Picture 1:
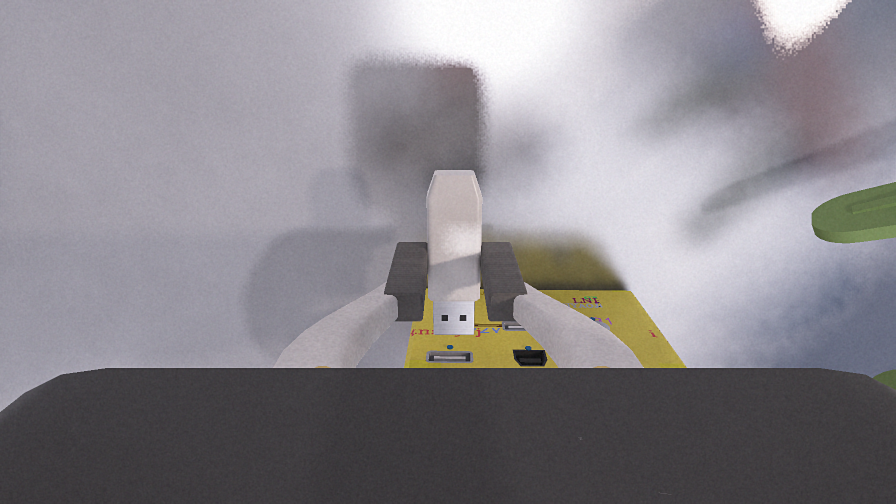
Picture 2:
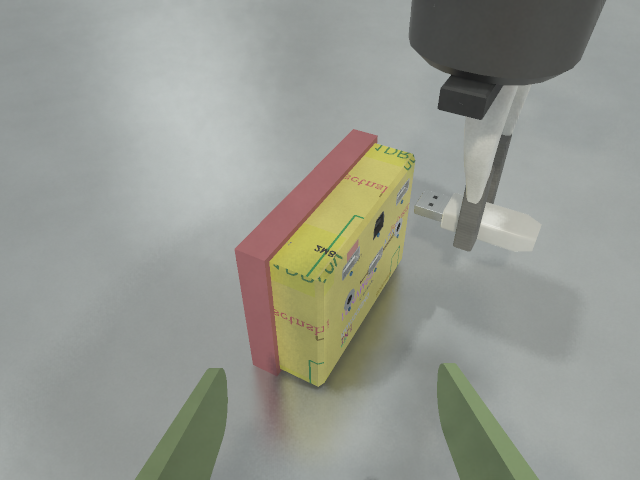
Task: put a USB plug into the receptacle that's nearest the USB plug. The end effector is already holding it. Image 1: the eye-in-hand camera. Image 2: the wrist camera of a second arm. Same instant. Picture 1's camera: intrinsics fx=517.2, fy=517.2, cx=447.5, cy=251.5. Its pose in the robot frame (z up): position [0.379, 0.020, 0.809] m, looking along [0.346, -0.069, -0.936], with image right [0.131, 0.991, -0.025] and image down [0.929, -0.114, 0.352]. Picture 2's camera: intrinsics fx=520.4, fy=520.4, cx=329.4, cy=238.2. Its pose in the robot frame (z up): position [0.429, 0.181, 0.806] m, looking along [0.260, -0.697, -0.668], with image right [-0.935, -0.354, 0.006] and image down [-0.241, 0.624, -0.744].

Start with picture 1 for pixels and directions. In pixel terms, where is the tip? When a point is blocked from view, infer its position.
(453, 331)
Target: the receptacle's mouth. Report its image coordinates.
(449, 356)
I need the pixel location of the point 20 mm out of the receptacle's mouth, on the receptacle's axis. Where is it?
(449, 296)
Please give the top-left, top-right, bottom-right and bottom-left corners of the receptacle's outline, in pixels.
(429, 352), (470, 352), (470, 361), (428, 361)
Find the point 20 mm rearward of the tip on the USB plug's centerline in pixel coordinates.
(454, 269)
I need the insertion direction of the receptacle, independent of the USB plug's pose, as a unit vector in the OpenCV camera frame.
[0.00, 0.94, 0.35]
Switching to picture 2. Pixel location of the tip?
(419, 201)
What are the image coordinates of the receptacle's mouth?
(402, 191)
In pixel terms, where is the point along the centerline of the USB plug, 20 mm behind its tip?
(466, 215)
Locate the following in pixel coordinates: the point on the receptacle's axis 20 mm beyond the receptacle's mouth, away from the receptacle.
(448, 205)
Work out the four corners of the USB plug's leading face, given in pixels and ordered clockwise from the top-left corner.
(425, 188), (423, 197), (413, 213), (414, 205)
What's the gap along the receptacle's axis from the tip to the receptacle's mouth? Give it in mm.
8.0 mm
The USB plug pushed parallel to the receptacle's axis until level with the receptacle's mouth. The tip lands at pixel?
(401, 195)
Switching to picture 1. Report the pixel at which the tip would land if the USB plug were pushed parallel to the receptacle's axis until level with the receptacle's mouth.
(453, 354)
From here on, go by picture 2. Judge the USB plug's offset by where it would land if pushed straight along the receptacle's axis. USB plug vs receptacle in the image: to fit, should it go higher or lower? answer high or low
high
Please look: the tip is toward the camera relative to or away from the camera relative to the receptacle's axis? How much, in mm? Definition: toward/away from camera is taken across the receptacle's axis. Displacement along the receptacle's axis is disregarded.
toward, 0.2 mm
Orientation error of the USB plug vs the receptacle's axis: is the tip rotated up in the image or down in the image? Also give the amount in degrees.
0 degrees
